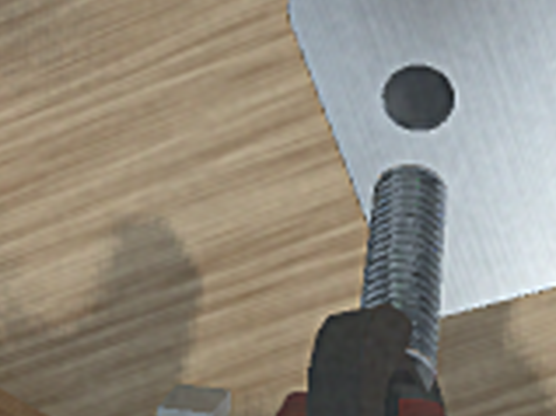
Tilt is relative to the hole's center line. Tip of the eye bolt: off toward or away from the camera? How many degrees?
Toward, 17°
